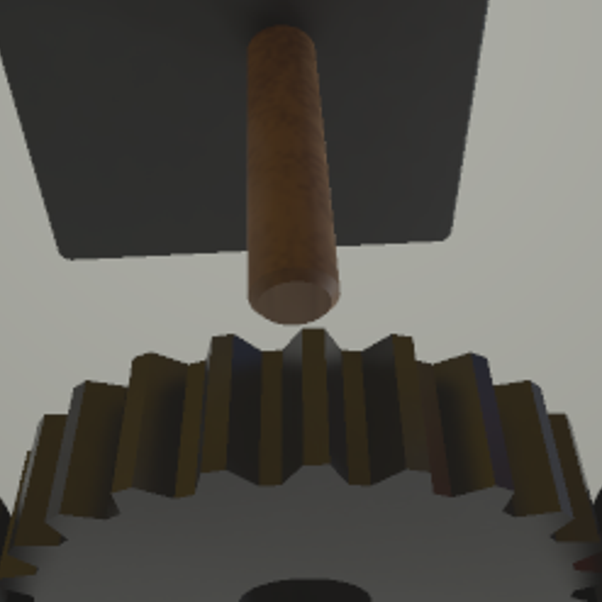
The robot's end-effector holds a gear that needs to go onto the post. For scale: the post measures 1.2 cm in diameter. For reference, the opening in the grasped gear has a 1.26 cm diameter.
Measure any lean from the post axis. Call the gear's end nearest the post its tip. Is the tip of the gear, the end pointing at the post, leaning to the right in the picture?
Yes

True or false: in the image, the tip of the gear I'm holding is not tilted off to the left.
True

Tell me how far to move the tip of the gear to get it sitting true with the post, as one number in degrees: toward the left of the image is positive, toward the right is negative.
2°

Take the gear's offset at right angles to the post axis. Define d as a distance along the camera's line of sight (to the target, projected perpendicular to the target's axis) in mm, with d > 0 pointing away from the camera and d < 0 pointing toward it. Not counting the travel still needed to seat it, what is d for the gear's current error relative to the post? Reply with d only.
-2

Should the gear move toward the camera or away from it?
away

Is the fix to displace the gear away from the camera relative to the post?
Yes
